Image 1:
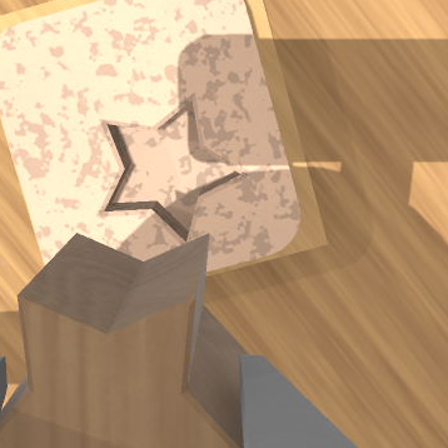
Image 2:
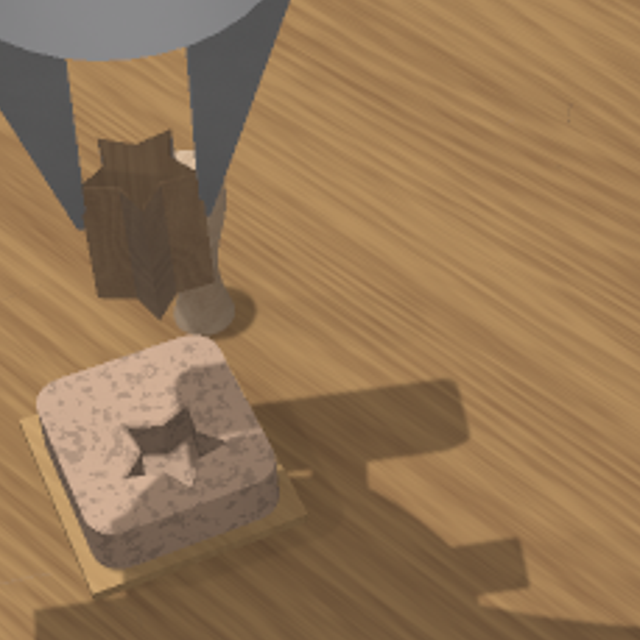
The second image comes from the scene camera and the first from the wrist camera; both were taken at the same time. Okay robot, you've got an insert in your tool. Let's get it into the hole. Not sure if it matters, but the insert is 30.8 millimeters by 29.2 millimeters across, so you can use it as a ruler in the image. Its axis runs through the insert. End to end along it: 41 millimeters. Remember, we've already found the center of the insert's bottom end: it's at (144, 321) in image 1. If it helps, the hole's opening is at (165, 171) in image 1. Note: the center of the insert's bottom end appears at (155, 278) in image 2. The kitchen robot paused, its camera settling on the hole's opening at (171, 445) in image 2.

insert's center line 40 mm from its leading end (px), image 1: (108, 414)
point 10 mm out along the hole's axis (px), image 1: (161, 176)
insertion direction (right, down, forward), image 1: [0.04, -0.13, 0.99]
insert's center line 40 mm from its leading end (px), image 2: (137, 168)
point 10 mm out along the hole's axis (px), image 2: (167, 423)
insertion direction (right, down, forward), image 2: [0.03, 0.72, 0.69]
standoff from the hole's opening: 83.4 mm
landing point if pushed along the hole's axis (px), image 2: (186, 476)
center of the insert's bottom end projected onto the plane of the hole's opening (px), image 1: (181, 227)

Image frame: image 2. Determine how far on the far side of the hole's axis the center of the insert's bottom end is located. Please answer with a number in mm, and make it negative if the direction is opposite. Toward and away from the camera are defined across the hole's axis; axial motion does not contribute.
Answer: -12.5

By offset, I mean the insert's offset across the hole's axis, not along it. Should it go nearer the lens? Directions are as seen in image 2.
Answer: No

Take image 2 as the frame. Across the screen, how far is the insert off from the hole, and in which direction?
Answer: 2.8 mm to the right

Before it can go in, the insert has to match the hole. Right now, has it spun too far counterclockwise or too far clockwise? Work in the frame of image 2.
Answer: clockwise

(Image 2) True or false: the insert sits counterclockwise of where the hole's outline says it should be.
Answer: False.
